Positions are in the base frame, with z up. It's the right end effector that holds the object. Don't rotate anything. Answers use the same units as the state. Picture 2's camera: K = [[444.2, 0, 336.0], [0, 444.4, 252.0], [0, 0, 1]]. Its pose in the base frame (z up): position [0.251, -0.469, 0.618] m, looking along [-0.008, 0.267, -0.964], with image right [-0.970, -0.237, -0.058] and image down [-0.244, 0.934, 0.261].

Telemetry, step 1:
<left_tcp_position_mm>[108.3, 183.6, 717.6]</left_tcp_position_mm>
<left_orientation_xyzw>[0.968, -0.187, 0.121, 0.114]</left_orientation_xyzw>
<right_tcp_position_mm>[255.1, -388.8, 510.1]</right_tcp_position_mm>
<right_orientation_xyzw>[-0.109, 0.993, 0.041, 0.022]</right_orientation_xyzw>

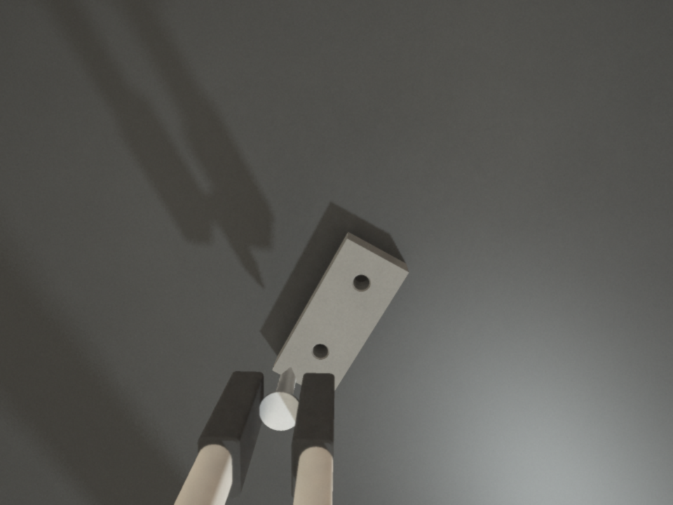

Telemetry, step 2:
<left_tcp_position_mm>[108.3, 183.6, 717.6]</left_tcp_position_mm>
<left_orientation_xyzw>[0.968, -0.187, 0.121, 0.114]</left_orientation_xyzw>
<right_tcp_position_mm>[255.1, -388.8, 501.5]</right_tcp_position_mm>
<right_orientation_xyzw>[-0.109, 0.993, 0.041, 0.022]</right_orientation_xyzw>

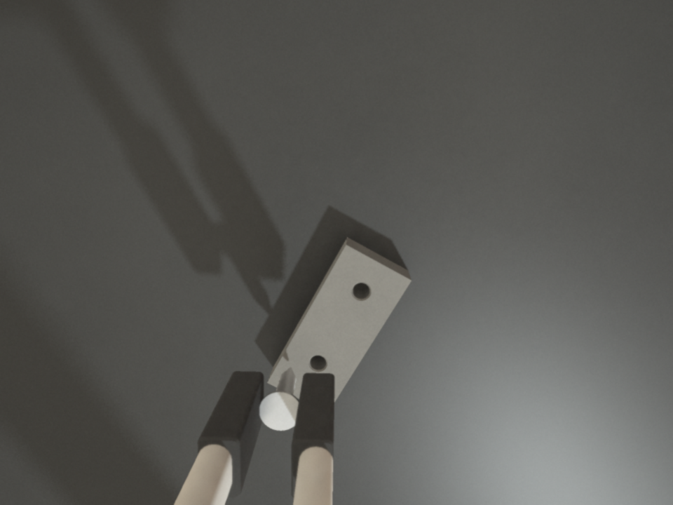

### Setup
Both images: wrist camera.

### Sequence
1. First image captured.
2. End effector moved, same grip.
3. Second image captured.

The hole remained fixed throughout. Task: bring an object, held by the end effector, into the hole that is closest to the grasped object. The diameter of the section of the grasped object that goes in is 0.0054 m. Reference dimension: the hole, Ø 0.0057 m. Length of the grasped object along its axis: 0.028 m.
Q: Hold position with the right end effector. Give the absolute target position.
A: [255.1, -388.8, 501.5]

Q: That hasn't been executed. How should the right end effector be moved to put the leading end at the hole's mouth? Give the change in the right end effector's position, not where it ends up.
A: [-8.8, -3.3, -2.0]
